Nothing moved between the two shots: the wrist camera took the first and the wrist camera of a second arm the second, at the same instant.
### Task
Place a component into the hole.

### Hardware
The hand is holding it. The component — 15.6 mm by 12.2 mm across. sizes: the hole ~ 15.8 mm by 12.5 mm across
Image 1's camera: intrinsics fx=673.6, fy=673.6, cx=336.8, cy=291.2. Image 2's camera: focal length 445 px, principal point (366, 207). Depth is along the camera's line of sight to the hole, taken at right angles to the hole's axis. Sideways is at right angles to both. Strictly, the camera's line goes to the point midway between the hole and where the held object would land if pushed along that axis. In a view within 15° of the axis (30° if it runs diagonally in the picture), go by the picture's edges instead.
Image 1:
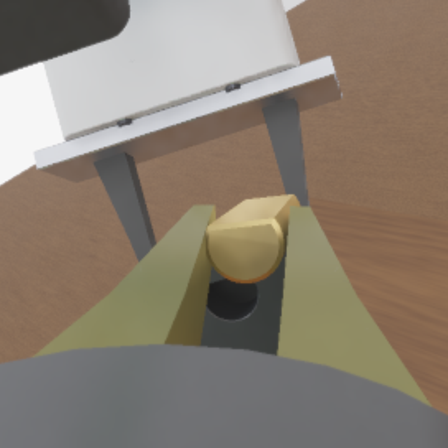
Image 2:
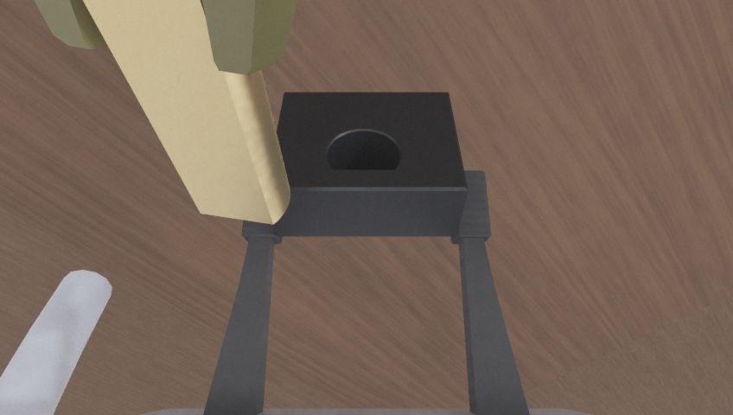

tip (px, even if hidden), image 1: (272, 213)
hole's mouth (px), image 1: (230, 294)
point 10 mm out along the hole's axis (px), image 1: (224, 306)
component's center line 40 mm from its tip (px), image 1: (249, 238)
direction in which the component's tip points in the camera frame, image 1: [0.02, -0.24, 0.97]
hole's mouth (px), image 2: (363, 153)
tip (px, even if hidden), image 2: (246, 200)
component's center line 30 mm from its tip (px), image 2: (189, 53)
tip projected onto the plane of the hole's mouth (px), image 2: (255, 227)
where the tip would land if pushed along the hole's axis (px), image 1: (274, 207)
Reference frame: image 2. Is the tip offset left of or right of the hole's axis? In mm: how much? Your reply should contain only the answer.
left, 24 mm
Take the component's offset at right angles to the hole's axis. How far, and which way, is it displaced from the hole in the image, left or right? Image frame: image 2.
24 mm left
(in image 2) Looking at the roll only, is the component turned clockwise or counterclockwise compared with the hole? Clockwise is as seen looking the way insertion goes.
clockwise
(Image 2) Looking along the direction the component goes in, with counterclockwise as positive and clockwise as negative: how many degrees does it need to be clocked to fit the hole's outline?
10°
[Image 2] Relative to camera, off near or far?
Near
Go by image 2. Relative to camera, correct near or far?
Far
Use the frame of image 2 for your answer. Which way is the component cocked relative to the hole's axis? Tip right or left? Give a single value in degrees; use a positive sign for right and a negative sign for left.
+1
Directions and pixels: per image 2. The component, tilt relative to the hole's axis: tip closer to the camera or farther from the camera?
farther
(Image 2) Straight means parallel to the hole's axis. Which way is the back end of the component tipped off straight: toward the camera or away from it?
The back end is tipped toward the camera.
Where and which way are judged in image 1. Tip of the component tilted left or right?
Right
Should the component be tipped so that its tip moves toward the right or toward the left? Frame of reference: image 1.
Its tip should move toward the left.
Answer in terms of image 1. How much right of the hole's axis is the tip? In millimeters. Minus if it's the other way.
+1
